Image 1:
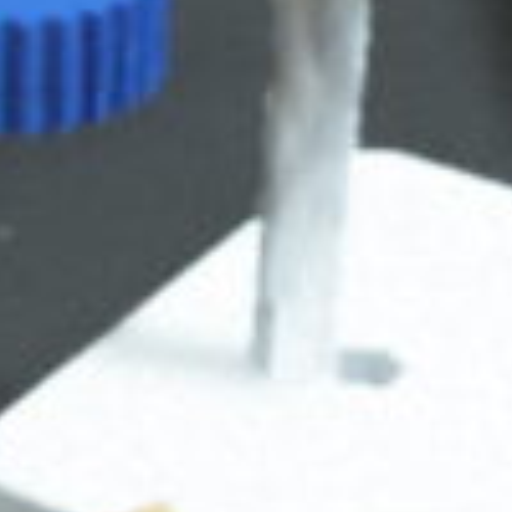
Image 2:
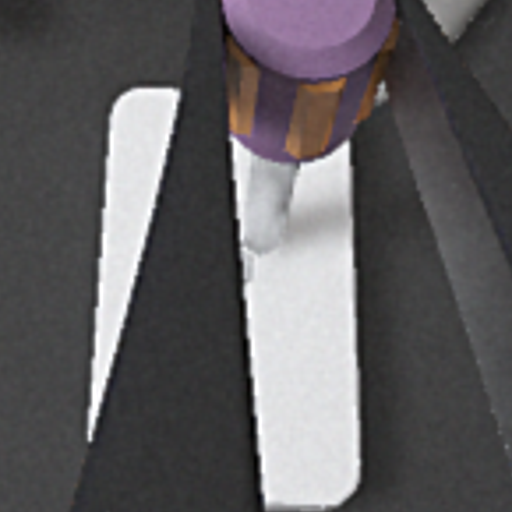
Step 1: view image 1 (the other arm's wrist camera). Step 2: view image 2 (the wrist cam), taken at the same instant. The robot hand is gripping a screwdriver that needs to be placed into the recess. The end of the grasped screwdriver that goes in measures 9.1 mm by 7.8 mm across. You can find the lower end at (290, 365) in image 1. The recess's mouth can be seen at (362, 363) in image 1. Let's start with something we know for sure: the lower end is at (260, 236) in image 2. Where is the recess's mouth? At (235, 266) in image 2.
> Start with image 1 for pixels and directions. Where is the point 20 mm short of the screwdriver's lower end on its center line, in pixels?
(304, 198)
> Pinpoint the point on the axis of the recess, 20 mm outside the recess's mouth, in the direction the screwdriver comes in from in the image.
(378, 198)
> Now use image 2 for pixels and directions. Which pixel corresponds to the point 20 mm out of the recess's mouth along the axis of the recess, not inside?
(239, 241)
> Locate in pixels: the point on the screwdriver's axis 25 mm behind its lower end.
(267, 202)
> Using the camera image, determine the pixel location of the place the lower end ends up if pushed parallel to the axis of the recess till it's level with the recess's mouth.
(259, 238)
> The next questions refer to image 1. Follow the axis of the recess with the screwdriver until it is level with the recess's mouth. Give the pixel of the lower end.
(290, 373)
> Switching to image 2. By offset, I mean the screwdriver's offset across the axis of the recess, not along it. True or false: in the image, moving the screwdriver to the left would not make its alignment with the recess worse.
True
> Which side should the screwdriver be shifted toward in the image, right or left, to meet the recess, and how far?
Left, 4.0 mm
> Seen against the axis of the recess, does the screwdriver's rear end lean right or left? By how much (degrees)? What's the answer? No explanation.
0.2° left
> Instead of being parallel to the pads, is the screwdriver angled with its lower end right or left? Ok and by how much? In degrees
0.2° right
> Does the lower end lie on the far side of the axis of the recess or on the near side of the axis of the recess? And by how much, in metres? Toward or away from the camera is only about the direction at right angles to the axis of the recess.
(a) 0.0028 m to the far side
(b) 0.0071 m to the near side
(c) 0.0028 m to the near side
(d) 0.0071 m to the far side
d
